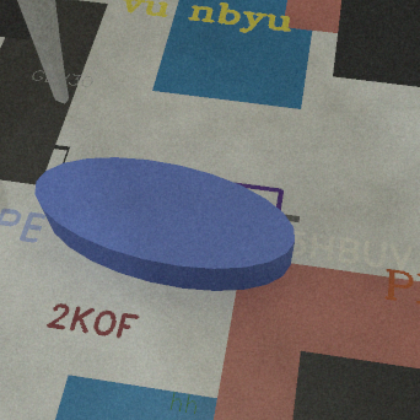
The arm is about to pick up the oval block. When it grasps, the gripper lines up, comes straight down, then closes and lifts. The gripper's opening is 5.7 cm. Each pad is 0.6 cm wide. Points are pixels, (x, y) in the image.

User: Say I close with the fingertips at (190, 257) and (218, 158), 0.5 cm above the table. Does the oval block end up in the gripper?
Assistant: No
